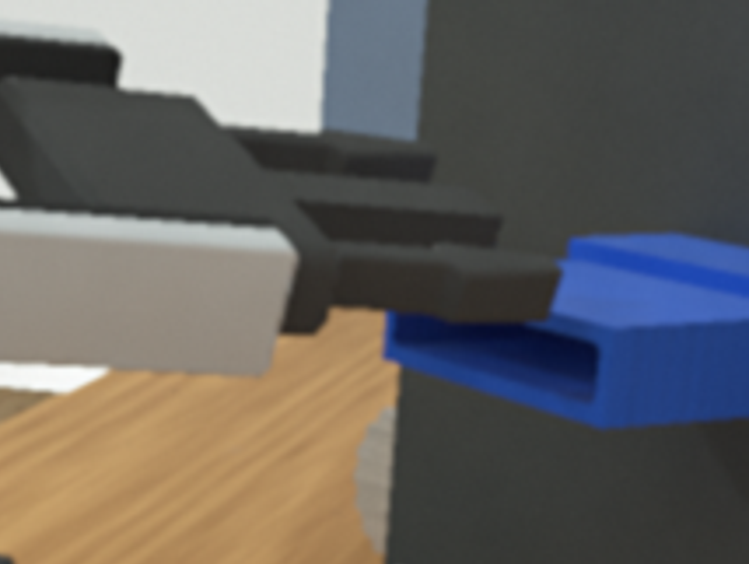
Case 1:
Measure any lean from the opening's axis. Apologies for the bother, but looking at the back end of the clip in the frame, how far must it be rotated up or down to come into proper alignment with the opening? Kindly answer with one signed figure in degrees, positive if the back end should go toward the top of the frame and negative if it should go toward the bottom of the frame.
-6°
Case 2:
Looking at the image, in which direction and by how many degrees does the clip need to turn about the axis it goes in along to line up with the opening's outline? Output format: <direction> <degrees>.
counterclockwise 16
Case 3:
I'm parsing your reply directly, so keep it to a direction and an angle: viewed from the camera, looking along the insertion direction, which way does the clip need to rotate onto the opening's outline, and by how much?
counterclockwise 16°
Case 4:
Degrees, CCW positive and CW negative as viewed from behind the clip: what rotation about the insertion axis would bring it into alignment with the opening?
16°
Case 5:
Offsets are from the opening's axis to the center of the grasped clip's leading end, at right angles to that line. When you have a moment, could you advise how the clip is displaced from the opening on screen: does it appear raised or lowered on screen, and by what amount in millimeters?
Raised, 10.4 mm
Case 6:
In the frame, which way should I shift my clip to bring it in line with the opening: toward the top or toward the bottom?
bottom
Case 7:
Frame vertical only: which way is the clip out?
Toward the top
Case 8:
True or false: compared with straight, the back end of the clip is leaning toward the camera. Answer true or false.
false
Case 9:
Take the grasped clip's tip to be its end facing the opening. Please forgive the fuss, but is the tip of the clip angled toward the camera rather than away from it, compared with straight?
Yes
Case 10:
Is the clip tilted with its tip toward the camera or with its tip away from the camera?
It's tilted 5° with its tip toward the camera.
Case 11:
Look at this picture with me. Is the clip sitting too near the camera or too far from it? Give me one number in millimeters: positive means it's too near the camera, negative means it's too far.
+5.3 mm
